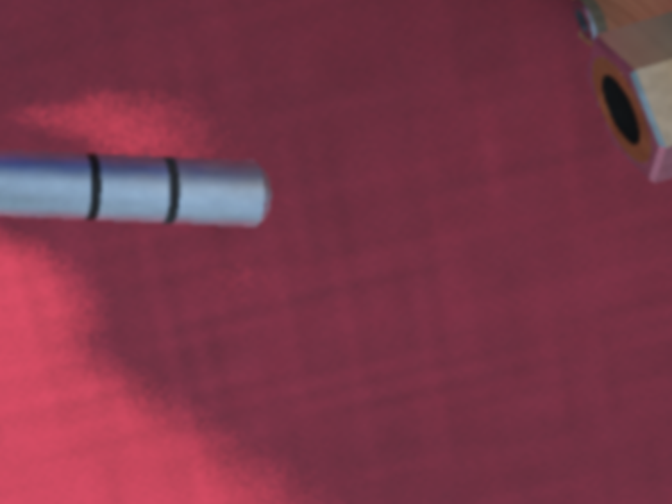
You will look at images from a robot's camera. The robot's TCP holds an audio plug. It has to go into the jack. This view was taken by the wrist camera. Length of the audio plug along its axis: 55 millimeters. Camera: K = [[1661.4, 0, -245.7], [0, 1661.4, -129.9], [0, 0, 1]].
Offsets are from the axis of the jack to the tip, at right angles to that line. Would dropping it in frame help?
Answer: Yes

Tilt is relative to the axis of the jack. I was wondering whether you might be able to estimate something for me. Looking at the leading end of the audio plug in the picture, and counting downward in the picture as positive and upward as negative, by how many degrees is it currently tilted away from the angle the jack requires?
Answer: +18°

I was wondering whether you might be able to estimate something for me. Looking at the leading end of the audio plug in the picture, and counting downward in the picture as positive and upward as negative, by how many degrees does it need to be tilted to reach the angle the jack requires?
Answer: -18°

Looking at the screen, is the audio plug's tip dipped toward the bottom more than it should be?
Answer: Yes

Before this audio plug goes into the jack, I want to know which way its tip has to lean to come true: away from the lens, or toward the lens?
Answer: Toward the lens

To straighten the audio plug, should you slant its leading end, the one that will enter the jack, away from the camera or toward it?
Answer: toward

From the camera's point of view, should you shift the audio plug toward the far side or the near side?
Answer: The near side

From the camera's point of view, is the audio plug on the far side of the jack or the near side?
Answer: The far side

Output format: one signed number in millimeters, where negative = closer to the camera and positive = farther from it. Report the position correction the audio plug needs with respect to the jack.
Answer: -3.8
